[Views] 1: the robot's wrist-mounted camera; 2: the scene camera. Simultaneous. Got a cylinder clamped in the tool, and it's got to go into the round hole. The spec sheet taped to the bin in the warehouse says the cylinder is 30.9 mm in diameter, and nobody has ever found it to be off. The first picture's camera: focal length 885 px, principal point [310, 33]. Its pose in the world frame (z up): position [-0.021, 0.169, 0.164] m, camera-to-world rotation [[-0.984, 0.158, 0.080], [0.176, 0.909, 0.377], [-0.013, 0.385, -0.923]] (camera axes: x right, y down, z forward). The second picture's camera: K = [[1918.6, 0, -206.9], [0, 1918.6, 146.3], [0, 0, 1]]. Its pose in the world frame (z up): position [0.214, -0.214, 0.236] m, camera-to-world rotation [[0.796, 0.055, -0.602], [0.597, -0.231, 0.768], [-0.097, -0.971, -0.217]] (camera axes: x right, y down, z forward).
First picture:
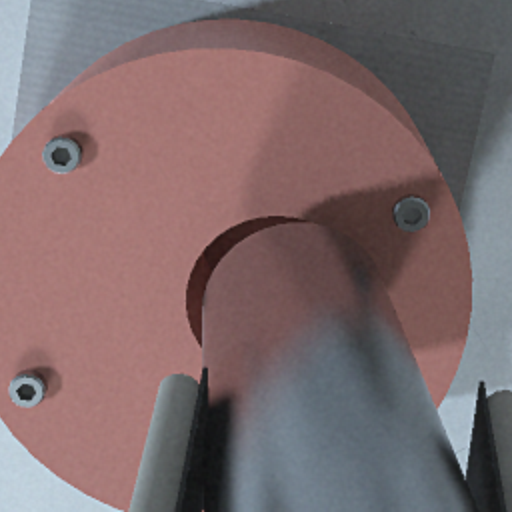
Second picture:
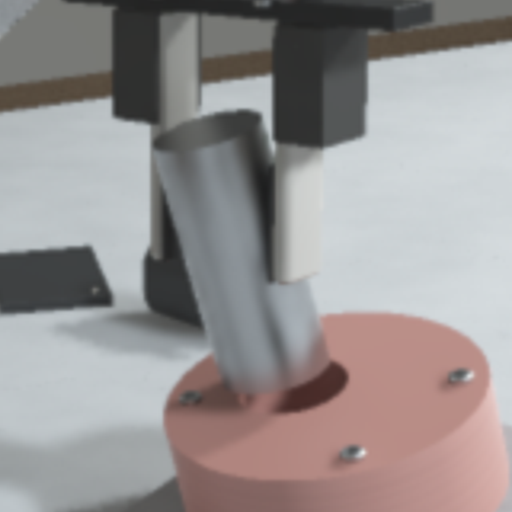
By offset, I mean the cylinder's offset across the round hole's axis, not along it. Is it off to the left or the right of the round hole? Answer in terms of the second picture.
left
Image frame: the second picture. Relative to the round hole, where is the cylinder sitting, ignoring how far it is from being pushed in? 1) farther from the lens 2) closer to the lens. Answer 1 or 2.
1
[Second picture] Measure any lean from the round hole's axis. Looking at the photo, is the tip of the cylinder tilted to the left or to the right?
To the right.
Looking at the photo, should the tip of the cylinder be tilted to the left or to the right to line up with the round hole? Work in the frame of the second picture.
To the left.
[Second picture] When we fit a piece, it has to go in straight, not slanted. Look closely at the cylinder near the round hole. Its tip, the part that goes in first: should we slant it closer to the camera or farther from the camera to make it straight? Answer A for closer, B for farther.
B
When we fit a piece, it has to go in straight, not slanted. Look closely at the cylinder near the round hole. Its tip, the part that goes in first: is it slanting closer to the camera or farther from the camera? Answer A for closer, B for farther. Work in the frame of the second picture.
A
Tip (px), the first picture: [294, 308]
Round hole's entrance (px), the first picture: [275, 301]
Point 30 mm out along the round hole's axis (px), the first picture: [273, 401]
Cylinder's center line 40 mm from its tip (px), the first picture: [329, 475]
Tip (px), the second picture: [275, 368]
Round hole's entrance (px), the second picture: [291, 384]
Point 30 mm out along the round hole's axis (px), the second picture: [269, 290]
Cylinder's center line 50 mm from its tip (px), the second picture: [228, 205]
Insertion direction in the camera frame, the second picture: [0.28, 0.90, 0.32]
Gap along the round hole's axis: 5.4 mm
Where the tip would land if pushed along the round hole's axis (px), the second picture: [279, 385]
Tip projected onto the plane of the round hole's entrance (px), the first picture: [294, 293]
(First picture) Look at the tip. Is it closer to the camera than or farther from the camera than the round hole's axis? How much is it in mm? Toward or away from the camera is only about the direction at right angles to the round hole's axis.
Closer, 1.5 mm
